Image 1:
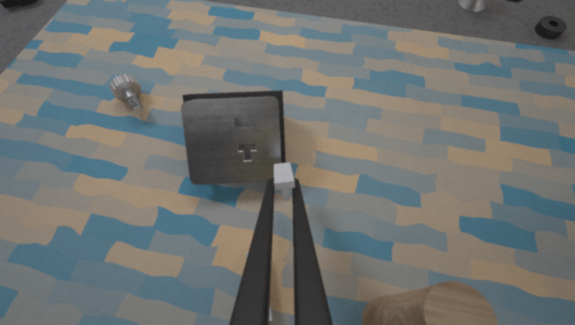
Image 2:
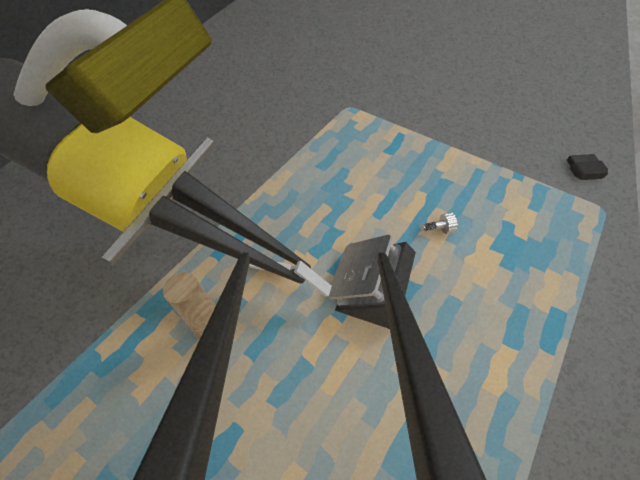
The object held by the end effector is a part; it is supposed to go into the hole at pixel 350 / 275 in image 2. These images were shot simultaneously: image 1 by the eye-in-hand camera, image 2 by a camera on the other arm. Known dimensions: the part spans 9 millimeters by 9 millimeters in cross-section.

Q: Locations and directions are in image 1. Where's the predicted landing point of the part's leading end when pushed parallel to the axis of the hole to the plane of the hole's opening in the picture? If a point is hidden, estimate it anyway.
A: (282, 166)

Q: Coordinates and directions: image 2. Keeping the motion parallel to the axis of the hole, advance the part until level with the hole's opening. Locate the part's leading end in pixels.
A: (333, 298)

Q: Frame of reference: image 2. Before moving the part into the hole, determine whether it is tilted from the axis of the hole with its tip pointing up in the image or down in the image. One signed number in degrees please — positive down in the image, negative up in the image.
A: 0

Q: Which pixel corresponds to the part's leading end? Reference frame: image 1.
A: (282, 171)

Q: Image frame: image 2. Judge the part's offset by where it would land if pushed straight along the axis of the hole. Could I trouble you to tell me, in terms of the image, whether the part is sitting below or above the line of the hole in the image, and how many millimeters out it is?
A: Below, 22 mm

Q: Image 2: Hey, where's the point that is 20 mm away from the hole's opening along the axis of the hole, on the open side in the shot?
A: (334, 260)

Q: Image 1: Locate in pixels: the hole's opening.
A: (247, 152)

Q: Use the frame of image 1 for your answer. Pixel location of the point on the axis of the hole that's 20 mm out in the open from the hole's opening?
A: (243, 161)

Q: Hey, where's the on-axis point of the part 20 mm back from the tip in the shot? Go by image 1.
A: (284, 181)

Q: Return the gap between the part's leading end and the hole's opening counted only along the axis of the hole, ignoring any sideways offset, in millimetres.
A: 10

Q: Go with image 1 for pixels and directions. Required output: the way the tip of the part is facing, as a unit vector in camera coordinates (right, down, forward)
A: [-0.05, -0.24, 0.97]

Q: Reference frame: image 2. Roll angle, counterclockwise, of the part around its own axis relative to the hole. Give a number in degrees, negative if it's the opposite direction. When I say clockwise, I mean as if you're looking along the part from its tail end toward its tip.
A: 4

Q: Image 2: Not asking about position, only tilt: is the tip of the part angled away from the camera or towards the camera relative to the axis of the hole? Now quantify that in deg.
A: 2° away

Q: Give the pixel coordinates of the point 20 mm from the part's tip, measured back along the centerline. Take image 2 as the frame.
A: (308, 278)

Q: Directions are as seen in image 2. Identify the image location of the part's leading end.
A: (325, 291)

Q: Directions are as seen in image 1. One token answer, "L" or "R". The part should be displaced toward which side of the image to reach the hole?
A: L
